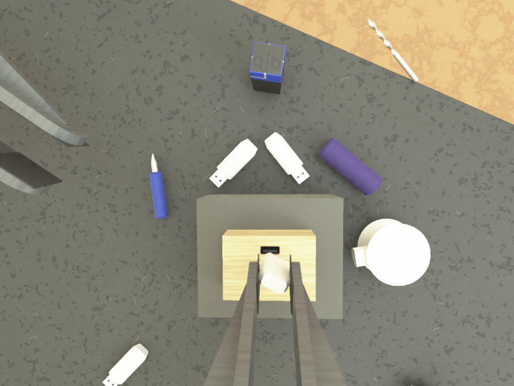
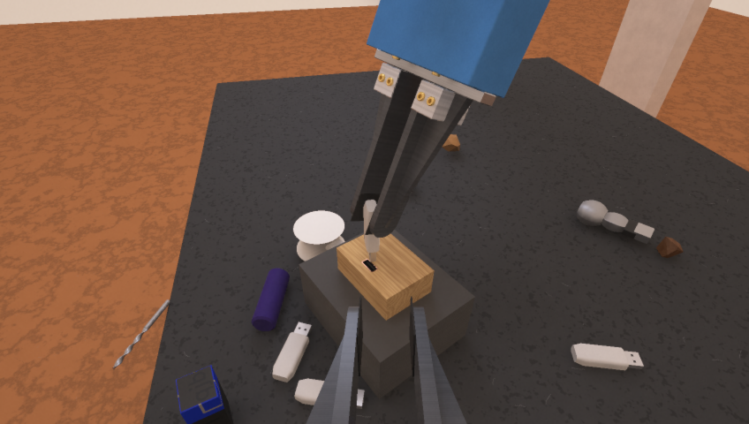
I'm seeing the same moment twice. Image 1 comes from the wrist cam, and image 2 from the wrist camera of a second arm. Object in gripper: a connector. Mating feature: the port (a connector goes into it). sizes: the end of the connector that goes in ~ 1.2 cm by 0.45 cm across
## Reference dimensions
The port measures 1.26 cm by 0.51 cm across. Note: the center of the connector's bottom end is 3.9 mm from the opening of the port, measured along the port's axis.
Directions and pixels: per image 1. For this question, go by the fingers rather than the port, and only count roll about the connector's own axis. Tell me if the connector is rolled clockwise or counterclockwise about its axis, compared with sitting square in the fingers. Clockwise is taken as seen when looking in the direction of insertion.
clockwise

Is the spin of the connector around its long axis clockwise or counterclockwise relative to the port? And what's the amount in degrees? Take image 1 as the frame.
clockwise, 26°

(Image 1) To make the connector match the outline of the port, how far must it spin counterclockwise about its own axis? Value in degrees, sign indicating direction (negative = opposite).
+26

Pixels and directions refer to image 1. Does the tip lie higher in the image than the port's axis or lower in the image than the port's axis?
lower

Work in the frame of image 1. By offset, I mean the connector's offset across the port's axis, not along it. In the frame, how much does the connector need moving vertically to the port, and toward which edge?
4.8 mm, toward the top edge

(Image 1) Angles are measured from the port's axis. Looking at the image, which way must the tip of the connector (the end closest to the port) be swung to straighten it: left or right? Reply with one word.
left

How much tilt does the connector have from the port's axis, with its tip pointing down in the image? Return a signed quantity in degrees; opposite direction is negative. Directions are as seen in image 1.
+1
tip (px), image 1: x=275, y=258
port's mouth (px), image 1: x=270, y=250
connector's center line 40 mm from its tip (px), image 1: x=274, y=277
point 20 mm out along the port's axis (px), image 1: x=269, y=258
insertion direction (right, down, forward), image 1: [0.04, -0.05, 1.00]
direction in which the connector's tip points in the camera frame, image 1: [0.07, -0.03, 1.00]
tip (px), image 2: x=371, y=256
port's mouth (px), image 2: x=369, y=265
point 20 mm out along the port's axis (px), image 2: x=369, y=245
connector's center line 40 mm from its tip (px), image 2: x=371, y=215
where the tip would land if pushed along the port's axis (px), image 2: x=371, y=259
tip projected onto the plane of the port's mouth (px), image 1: x=275, y=257

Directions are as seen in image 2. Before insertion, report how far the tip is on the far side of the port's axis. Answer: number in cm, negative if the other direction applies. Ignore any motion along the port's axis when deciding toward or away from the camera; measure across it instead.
+0.60

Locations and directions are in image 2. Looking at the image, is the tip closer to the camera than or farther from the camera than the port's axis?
farther
